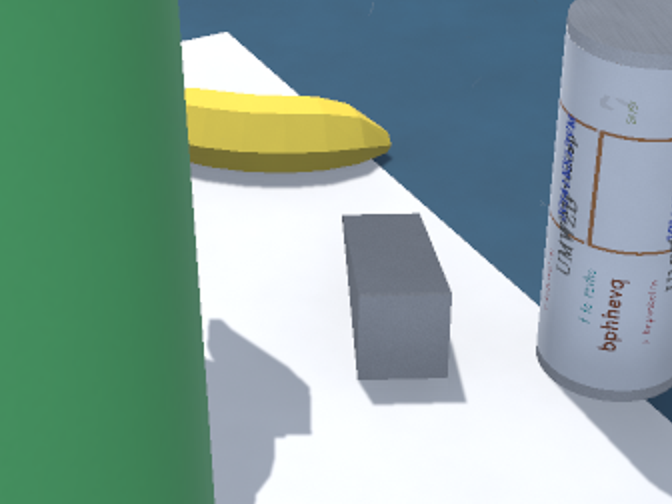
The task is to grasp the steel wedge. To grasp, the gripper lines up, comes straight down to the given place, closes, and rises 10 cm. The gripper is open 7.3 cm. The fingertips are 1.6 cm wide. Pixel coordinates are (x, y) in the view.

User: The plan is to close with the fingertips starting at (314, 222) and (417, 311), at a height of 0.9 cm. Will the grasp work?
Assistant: No.
